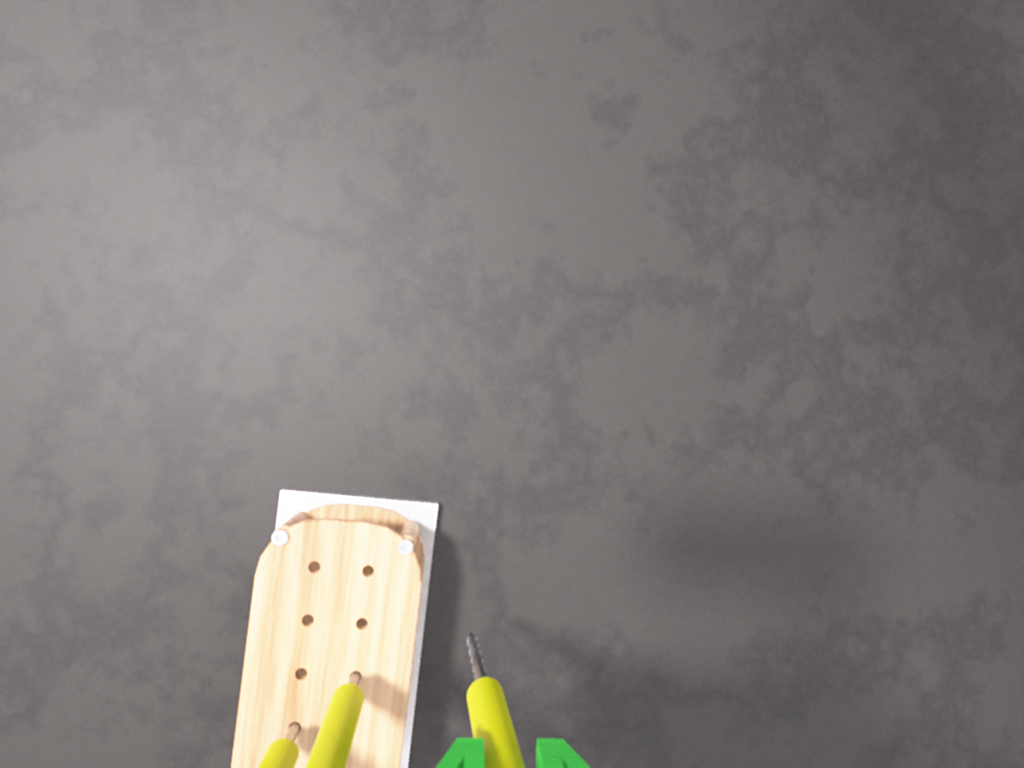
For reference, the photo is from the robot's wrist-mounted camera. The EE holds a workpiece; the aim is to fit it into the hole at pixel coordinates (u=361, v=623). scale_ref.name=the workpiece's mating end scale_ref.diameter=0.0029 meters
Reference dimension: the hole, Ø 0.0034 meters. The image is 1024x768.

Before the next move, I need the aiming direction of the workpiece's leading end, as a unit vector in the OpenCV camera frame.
[-0.18, 0.02, 0.98]
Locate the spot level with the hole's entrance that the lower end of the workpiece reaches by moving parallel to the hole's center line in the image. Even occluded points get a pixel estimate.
(470, 630)
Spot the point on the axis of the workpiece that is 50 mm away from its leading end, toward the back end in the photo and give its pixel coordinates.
(496, 747)
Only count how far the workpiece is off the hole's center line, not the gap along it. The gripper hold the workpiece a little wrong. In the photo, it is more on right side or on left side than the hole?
Right side
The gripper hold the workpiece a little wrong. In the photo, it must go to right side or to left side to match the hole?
Left side
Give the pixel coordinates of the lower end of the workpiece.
(470, 633)
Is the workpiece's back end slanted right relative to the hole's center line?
Yes
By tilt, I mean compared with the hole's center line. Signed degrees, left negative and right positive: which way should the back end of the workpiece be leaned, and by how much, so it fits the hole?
-4°
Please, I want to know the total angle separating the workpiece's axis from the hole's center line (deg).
4°
